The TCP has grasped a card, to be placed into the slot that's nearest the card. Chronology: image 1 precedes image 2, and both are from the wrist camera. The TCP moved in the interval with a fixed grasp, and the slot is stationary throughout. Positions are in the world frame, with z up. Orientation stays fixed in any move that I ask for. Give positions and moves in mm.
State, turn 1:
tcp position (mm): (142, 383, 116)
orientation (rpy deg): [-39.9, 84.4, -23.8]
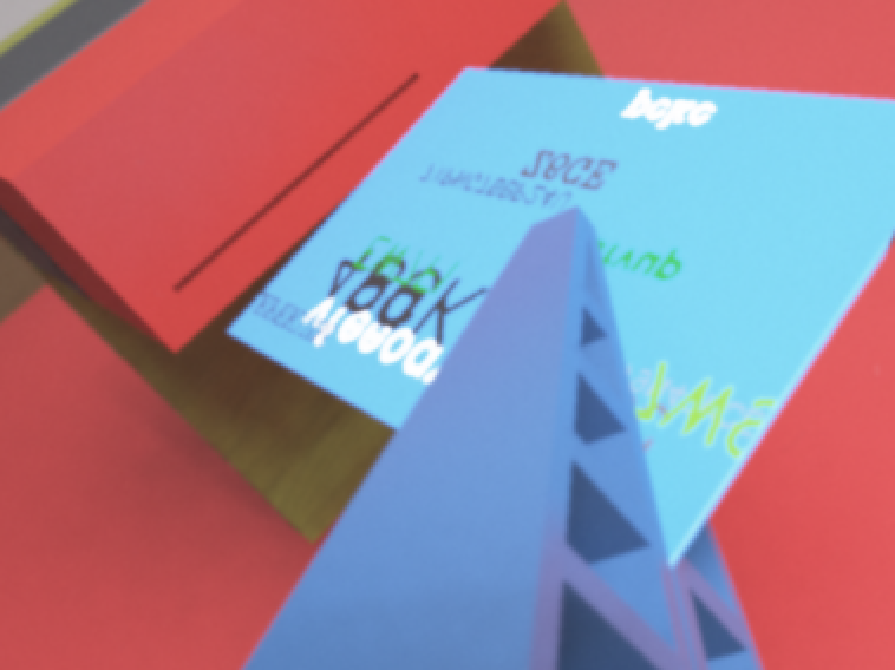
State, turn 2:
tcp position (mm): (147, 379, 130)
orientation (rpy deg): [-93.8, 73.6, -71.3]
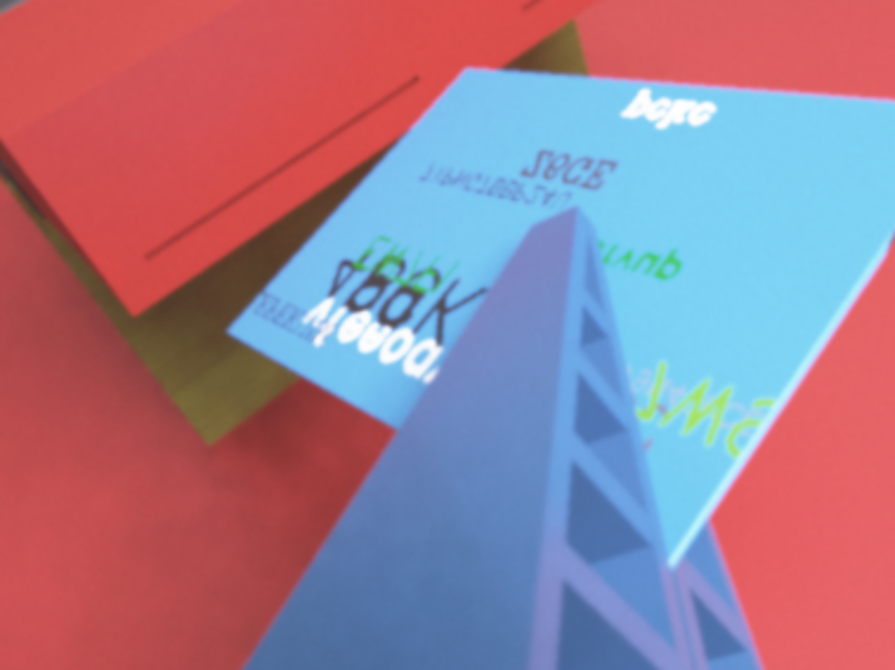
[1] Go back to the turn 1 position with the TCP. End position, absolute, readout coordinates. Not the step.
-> (142, 383, 116)
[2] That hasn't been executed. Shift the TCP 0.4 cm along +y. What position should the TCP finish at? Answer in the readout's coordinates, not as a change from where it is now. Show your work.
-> Now at (147, 379, 130)
Move by (0, 4, 0)
x: 147 + 0 = 147
y: 379 + 4 = 383
z: 130 + 0 = 130
Answer: (147, 383, 130)
